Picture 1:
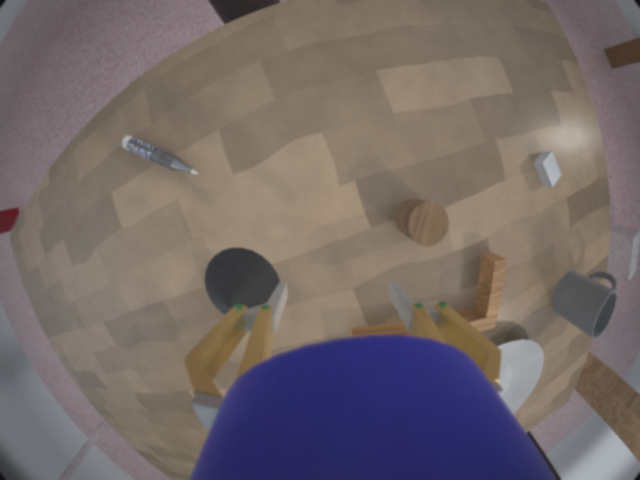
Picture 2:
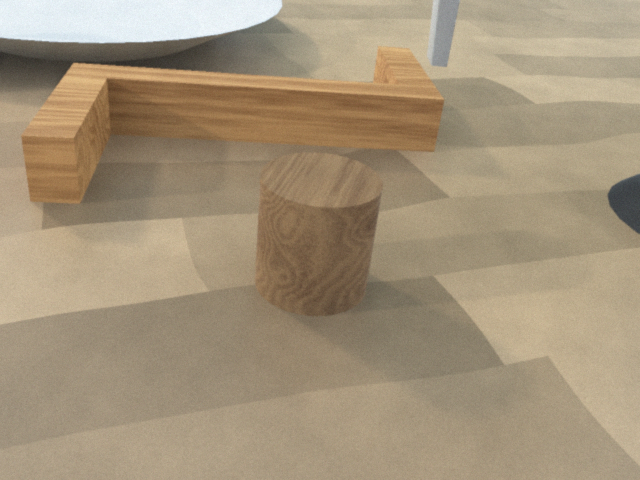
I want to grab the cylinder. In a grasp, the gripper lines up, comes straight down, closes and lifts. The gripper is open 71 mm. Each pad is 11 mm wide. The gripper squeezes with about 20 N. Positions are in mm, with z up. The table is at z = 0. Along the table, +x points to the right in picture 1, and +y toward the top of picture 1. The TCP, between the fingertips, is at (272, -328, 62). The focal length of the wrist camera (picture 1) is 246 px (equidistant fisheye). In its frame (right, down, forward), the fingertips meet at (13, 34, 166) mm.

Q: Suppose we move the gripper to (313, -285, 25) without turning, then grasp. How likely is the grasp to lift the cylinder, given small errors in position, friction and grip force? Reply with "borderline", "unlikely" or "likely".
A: unlikely
